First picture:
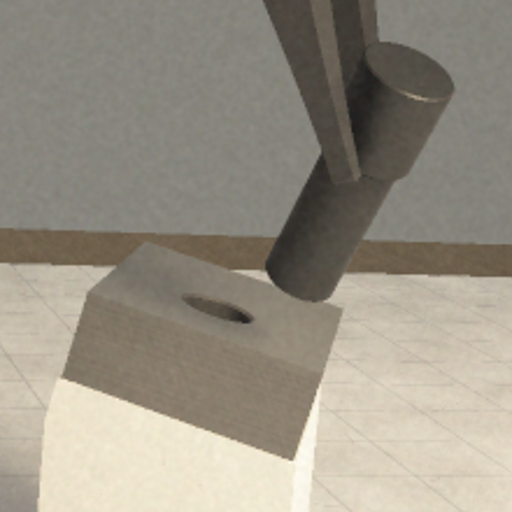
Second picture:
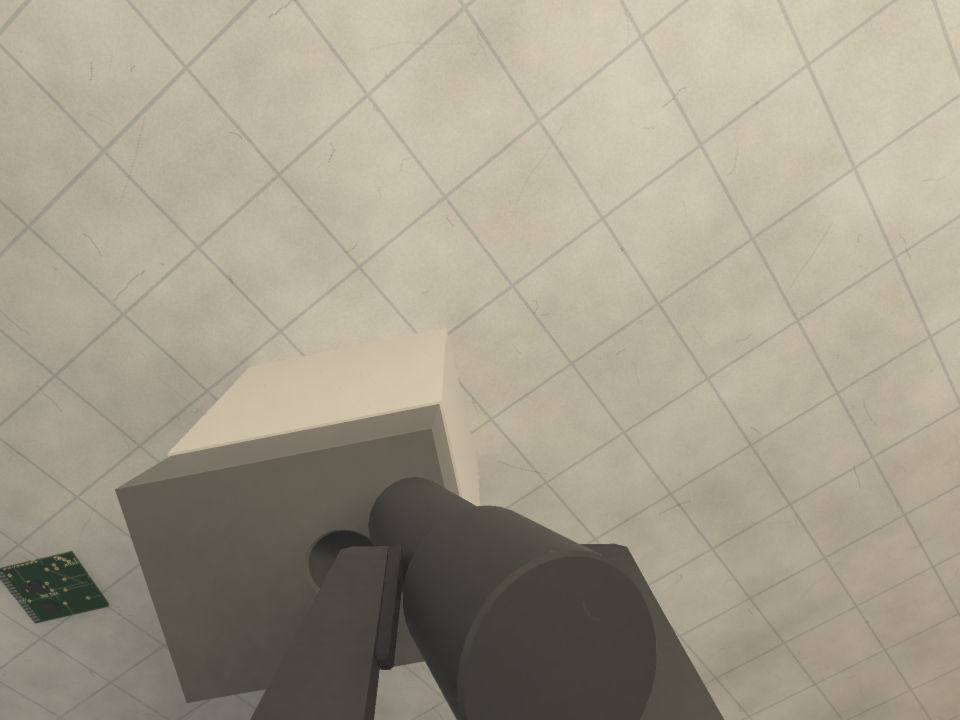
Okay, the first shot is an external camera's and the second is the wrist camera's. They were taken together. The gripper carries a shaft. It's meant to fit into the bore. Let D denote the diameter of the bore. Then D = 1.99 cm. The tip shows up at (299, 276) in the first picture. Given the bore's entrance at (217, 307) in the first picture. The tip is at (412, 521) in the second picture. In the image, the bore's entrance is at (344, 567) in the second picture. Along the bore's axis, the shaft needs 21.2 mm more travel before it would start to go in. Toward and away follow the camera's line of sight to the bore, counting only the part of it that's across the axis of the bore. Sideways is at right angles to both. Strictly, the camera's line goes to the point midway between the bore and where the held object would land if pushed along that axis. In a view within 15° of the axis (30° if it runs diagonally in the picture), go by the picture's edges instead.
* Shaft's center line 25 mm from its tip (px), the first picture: (338, 203)
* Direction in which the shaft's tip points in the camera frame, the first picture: [-0.29, 0.75, 0.59]
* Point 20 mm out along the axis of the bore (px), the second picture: (322, 616)
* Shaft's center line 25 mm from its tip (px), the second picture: (446, 553)
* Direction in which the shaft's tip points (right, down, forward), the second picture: [-0.35, 0.06, 0.93]
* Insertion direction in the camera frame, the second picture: [0.00, -0.17, 0.99]
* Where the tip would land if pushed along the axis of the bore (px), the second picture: (423, 482)
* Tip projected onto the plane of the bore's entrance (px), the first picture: (274, 351)

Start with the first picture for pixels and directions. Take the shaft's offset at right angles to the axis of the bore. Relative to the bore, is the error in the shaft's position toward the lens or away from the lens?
Toward the lens

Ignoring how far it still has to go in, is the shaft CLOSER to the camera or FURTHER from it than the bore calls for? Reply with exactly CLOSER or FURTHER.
CLOSER

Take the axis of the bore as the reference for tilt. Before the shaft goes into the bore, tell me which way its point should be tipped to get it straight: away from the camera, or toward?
Toward

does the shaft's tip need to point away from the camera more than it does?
no

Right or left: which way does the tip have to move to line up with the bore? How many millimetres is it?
18 mm left

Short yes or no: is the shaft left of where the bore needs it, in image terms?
No

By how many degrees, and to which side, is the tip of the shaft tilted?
7° to the left
